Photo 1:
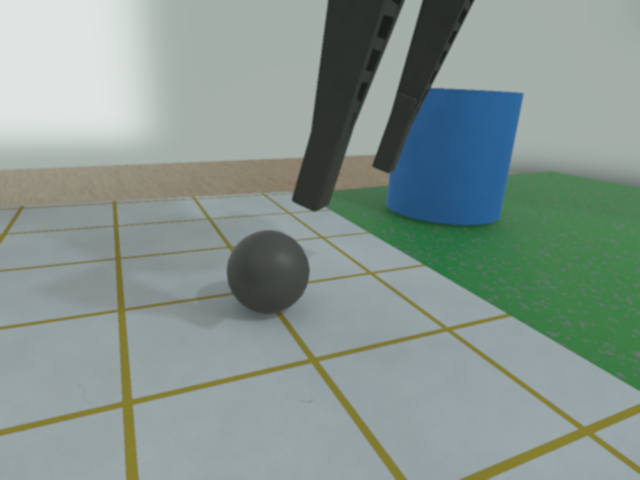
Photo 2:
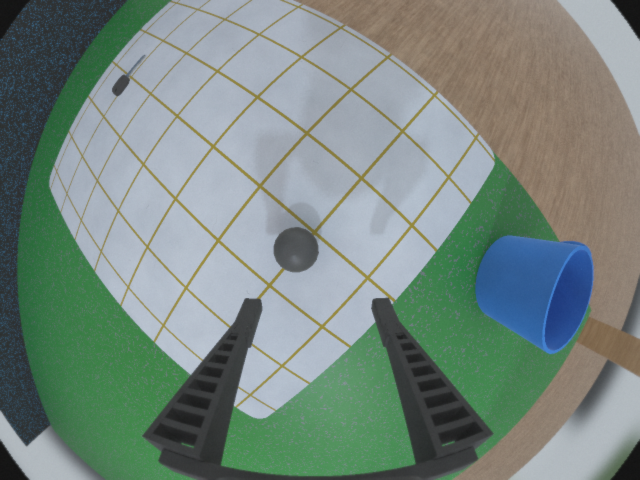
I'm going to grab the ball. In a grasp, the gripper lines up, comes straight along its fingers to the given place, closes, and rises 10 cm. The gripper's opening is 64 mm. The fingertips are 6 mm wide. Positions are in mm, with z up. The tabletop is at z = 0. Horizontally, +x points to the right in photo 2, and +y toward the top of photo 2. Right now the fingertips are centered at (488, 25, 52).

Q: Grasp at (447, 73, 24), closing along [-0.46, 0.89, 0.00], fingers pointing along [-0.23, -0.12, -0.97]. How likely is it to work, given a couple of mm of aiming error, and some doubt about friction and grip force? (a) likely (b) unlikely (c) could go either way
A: b
